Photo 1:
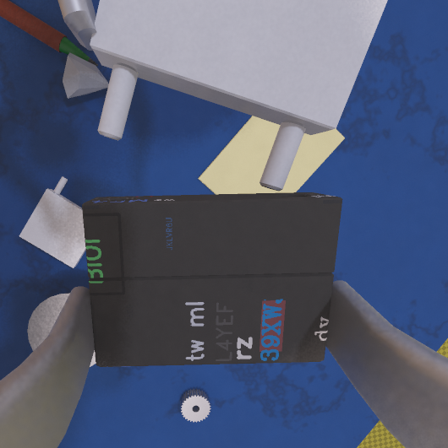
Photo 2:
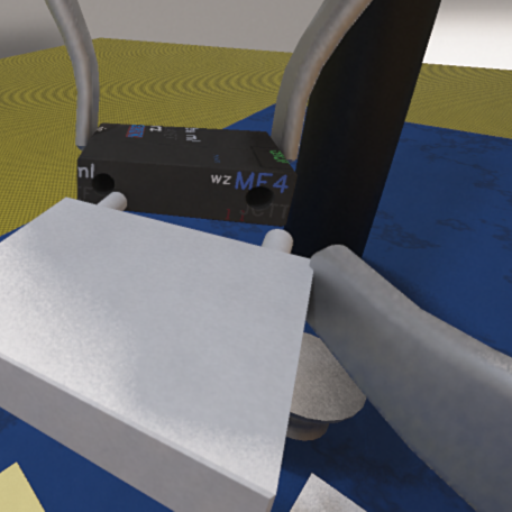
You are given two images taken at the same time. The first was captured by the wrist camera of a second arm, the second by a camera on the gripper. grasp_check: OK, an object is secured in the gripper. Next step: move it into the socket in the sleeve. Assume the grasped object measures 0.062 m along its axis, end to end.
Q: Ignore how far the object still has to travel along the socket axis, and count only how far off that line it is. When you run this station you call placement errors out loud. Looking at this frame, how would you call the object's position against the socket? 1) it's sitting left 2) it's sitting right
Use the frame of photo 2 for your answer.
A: 2
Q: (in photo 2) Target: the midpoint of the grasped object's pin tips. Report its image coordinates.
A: [191, 218]
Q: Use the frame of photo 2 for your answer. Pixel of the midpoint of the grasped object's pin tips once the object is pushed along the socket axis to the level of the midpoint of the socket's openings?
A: [190, 205]
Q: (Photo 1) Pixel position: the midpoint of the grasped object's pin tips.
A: [191, 163]
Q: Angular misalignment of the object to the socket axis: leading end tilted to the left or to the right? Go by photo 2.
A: Right
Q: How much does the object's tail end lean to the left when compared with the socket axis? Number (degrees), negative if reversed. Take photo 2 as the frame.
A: 18
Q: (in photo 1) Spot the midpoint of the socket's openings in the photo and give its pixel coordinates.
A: [208, 197]
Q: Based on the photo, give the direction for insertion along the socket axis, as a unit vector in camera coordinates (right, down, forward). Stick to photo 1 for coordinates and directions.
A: [0.02, 0.97, 0.25]
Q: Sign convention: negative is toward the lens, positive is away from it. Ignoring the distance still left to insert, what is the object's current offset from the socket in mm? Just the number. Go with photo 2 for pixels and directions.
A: 4.0
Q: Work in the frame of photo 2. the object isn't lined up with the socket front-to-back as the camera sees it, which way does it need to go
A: forward, toward the camera
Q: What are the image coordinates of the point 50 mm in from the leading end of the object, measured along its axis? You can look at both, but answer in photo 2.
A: [91, 350]
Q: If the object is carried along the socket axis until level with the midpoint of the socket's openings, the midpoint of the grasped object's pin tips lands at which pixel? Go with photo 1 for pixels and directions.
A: [191, 196]
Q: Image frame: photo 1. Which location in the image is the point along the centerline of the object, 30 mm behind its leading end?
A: [236, 19]
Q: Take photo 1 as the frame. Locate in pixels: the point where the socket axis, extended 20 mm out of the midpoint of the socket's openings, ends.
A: [209, 99]
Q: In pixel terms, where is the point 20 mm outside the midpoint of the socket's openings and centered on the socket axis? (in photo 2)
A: [177, 227]
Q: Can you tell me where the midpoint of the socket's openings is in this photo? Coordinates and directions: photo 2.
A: [177, 191]
